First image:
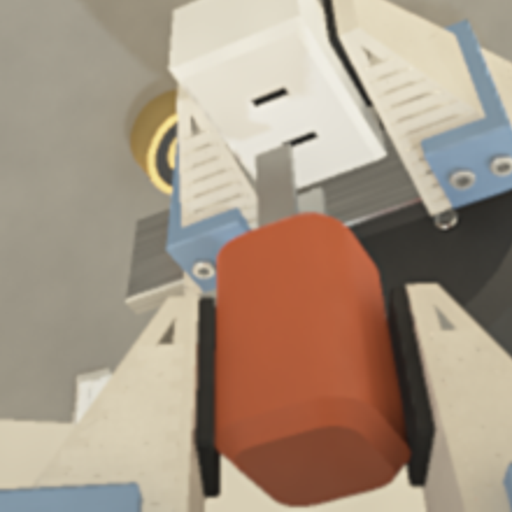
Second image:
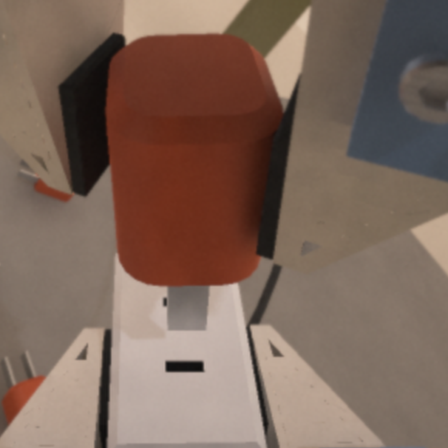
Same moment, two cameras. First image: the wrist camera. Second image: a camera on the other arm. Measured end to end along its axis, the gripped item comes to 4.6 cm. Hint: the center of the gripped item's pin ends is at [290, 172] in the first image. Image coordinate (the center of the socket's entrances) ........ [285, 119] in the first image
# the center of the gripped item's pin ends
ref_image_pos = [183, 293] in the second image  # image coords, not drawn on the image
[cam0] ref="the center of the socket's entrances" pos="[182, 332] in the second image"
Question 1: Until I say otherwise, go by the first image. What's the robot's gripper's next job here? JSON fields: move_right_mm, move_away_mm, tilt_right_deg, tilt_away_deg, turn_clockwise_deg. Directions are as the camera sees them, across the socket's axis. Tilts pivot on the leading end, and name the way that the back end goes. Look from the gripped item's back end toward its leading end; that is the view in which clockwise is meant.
{"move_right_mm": 0.0, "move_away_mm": 0.0, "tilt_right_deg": 0, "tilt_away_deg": 0, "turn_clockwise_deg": 0}
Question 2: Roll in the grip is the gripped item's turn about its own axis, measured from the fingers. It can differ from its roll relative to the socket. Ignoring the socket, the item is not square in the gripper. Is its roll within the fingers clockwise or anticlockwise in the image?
Anticlockwise
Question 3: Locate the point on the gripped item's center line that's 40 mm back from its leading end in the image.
[311, 416]
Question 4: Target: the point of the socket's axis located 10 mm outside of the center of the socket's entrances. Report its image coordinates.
[289, 161]
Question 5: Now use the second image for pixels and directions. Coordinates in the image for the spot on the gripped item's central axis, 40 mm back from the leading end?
[189, 109]
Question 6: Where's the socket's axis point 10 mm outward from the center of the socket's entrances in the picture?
[183, 301]
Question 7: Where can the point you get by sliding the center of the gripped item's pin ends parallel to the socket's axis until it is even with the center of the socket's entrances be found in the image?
[182, 332]
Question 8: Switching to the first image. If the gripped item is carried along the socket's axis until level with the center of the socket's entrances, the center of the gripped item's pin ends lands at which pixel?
[285, 119]
